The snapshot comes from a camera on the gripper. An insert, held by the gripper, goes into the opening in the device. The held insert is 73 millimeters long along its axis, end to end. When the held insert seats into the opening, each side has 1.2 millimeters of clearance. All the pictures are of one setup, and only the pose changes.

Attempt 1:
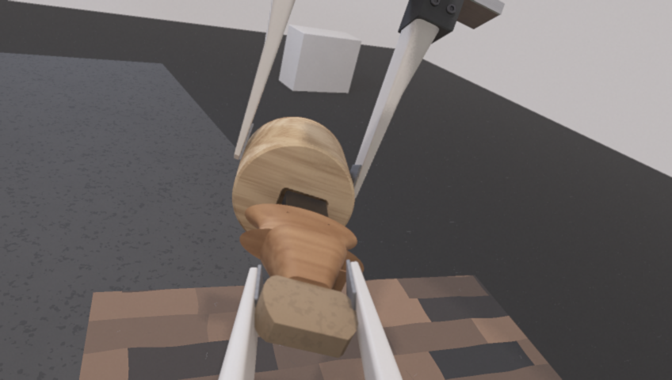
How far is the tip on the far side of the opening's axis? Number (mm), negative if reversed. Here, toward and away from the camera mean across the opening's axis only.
-0.8

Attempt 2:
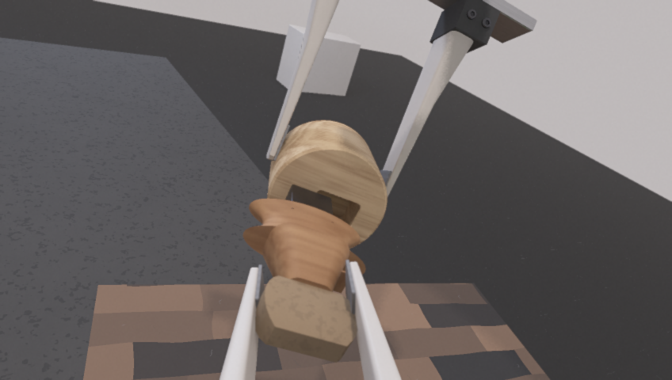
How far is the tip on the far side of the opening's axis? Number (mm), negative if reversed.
-6.5

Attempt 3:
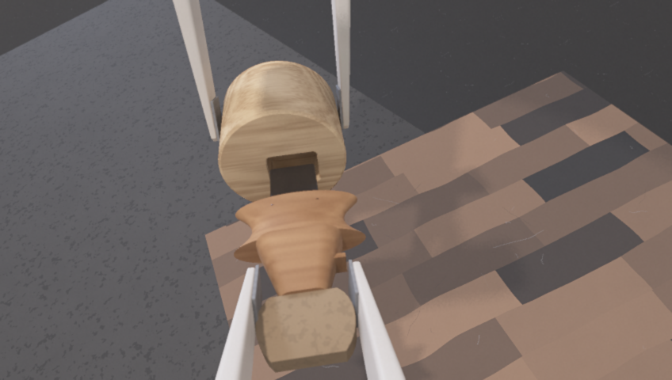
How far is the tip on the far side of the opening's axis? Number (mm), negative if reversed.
0.2

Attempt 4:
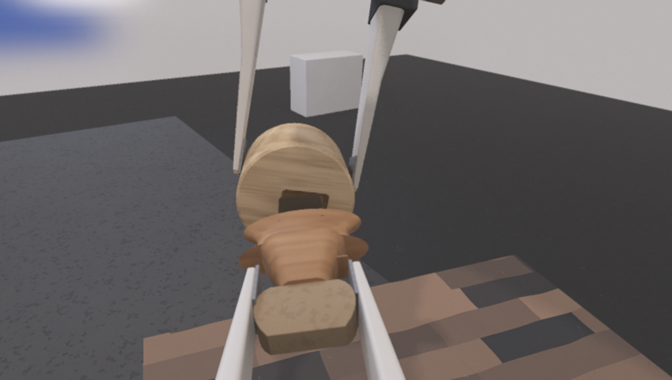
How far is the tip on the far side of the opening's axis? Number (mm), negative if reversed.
-2.5

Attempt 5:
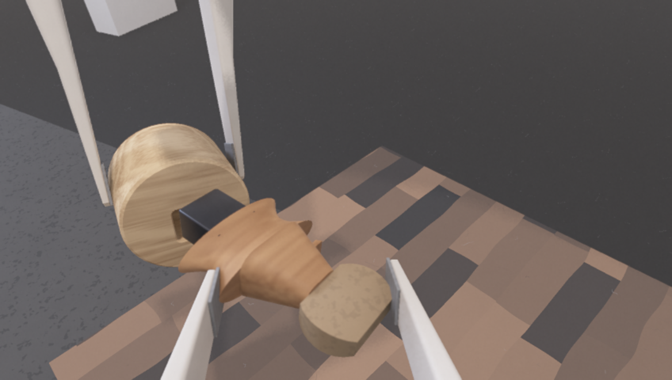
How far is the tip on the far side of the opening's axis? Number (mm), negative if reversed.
-13.6

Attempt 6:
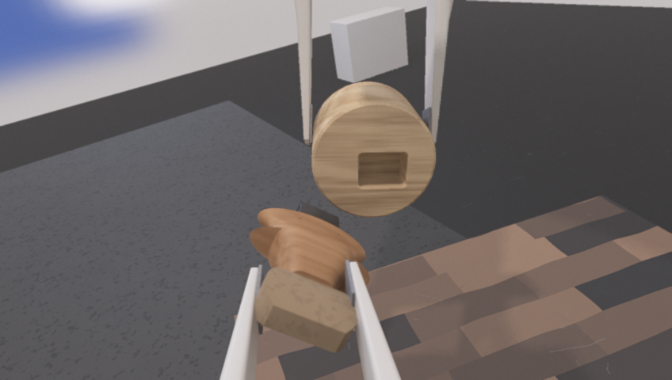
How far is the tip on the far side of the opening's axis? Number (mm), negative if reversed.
17.1

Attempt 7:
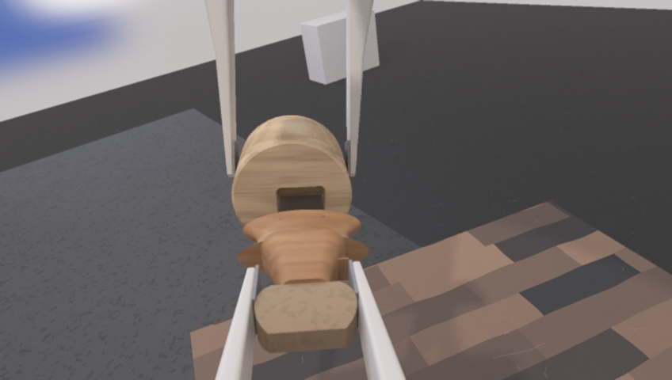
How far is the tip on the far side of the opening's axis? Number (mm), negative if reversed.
0.0

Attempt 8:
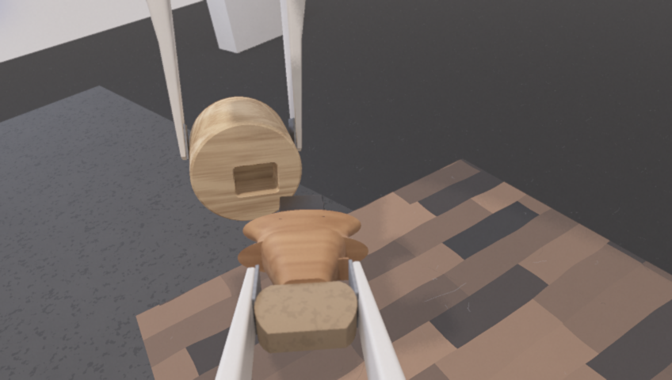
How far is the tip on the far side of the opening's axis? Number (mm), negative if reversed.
3.8
